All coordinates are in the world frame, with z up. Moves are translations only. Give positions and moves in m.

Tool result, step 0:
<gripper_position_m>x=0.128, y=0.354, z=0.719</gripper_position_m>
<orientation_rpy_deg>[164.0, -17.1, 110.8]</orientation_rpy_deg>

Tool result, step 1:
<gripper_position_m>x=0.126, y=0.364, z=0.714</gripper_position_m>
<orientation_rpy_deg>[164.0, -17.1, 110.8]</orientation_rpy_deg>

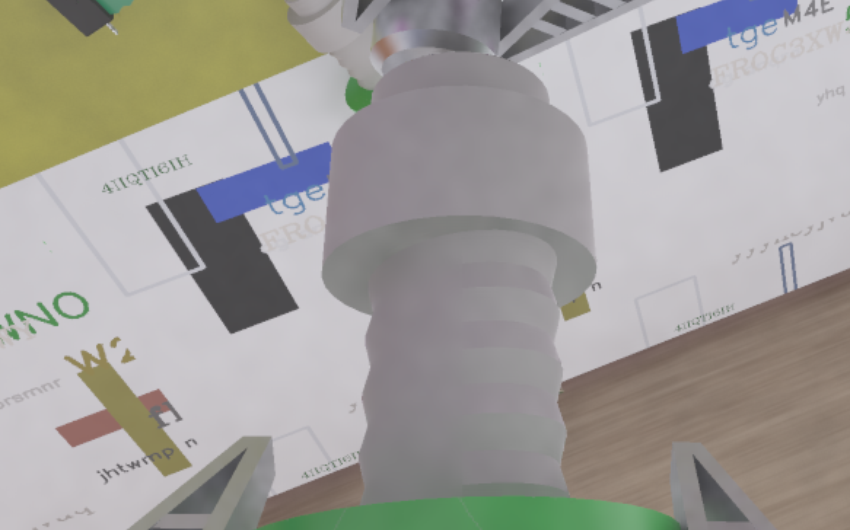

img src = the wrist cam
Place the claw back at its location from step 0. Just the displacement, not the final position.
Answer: x=0.002, y=-0.010, z=0.005
